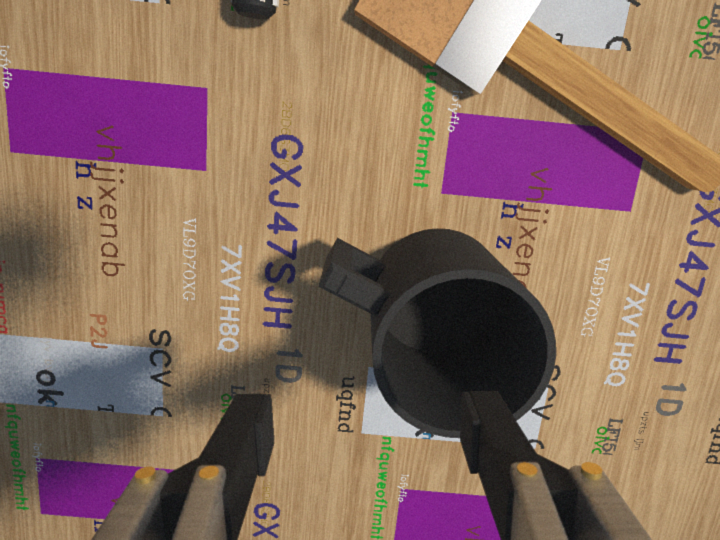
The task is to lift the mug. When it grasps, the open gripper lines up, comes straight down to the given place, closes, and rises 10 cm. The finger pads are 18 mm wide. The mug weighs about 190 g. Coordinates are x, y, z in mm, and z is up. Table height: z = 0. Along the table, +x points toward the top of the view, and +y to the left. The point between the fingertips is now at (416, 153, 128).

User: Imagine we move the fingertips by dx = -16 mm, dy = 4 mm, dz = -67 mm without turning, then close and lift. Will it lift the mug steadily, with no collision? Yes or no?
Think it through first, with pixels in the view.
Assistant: Open fingertips: (291, 368) and (423, 366)
Their height above the table: 61 mm
Way in: clear.
The fingers overlap it by 22 mm from their tips.
Width at the pads: 4 mm
Once gripped, the pads press on it about 10° from head-on.
Weight: about 190 g
Center of mass: (435, 310), 32 mm horizontally from the middle of where it's gripped
The pads can hold that.
Answer: Yes

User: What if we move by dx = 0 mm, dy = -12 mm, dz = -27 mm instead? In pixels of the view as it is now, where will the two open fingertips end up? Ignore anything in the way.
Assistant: (317, 378) and (479, 376)

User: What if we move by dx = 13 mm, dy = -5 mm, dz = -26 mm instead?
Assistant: (296, 347) and (462, 345)

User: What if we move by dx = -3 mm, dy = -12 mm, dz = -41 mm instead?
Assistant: (320, 369) and (470, 367)

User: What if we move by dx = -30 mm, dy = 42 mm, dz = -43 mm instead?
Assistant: (193, 424) and (337, 423)
